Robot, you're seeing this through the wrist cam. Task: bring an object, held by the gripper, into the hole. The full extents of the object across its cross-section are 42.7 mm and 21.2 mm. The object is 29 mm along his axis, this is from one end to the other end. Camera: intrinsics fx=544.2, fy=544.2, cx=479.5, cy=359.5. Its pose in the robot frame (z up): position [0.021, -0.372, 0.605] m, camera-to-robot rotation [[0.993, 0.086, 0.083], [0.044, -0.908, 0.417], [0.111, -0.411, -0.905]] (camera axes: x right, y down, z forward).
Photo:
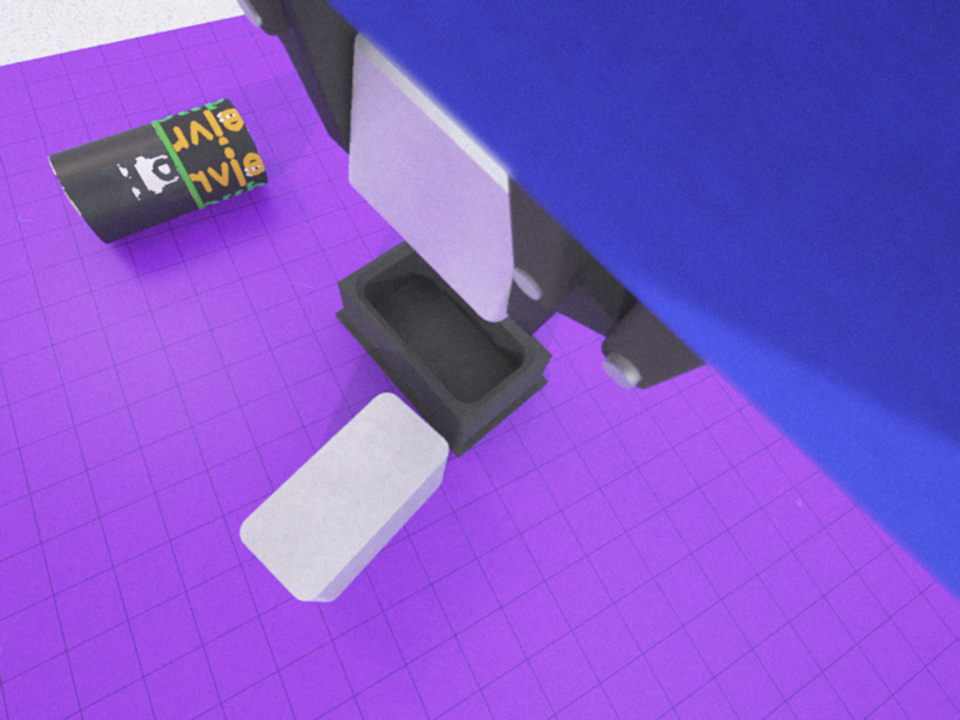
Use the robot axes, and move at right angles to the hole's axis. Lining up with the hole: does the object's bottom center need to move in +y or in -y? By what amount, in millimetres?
-y, 0.1 mm

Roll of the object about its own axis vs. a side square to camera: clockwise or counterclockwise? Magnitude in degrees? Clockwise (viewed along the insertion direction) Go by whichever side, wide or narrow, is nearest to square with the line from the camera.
Clockwise, 32°

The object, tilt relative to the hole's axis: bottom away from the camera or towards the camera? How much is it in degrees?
Towards, 1°

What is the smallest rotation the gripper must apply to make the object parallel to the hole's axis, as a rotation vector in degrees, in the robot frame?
[1, -8, 0]

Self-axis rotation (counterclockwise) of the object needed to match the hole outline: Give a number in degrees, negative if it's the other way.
-3

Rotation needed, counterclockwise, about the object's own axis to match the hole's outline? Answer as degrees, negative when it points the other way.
-3
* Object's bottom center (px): [453, 224]
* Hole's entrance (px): [444, 318]
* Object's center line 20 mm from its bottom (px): [478, 148]
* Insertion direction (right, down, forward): [-0.11, 0.41, 0.90]
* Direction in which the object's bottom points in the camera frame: [-0.24, 0.41, 0.88]
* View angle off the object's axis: 40°
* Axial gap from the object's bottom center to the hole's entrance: 39.0 mm
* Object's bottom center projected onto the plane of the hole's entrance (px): [443, 318]
